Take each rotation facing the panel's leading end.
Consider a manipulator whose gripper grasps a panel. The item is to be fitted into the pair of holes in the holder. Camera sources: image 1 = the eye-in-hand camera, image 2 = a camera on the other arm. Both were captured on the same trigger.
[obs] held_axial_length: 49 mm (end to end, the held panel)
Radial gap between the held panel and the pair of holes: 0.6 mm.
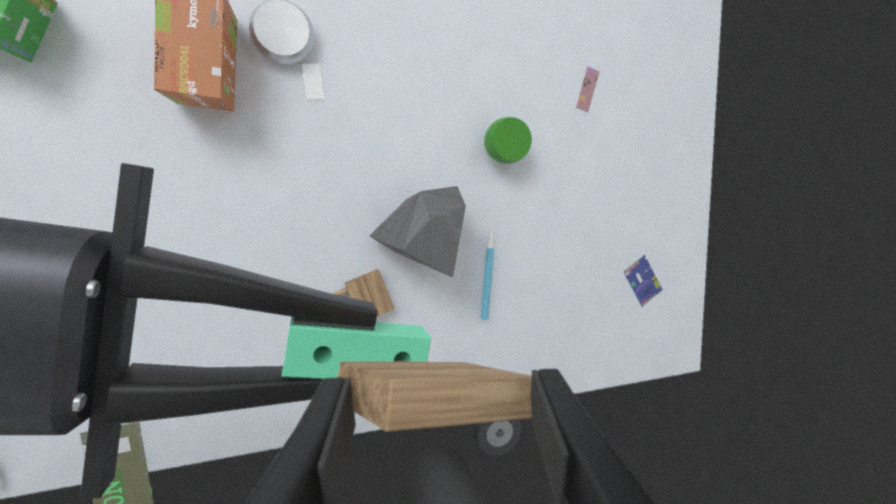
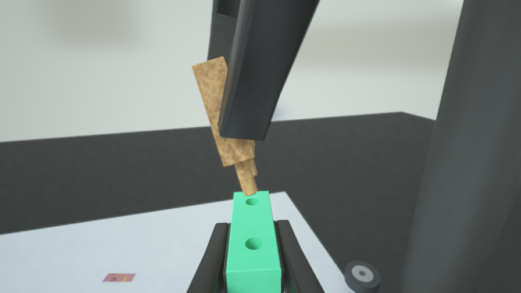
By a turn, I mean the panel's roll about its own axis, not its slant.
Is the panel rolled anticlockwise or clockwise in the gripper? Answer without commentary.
Anticlockwise
